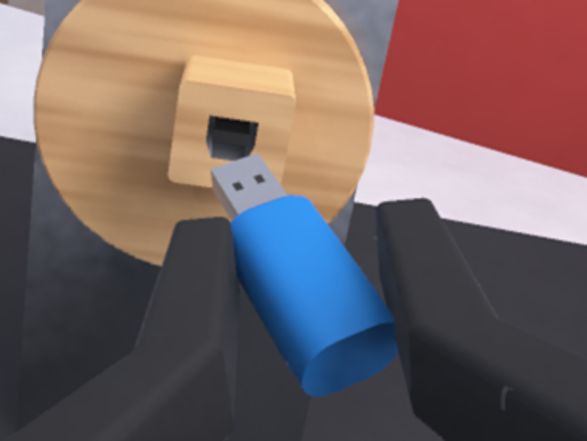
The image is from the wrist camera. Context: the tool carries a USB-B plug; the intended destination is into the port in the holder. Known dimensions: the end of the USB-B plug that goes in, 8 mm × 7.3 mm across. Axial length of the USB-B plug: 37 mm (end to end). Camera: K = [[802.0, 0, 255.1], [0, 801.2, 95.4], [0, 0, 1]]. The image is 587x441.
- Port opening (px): [230, 139]
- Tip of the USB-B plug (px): [235, 177]
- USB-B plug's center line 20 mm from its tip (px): [291, 264]
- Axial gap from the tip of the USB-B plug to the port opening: 15 mm
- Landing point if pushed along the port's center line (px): [237, 140]
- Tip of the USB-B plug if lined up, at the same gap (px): [227, 177]

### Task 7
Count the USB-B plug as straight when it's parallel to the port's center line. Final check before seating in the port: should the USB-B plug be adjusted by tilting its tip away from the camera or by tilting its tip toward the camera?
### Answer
It should be adjusted by tilting its tip 14° away from the camera.

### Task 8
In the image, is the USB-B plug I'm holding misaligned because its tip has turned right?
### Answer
No

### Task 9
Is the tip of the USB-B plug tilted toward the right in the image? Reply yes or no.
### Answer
no

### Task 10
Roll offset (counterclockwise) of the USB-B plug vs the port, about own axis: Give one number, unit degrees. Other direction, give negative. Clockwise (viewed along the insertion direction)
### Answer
+15
